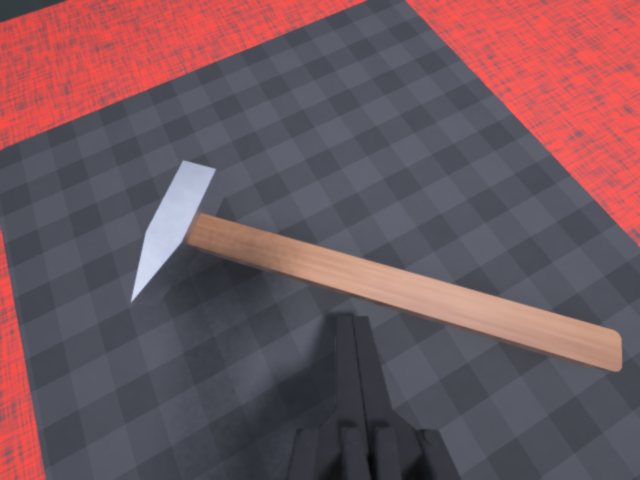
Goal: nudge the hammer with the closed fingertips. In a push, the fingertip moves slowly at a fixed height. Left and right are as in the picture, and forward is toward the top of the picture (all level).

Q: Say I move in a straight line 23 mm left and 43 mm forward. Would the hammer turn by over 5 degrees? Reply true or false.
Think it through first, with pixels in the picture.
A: The push goes from (351, 329) to (310, 252).
In the picture, it goes mostly up.
The center of mass is at (212, 231).
The push's line passes right of the center of mass.
Pushing up, right of the center of mass, turns it counterclockwise.
Answer: true
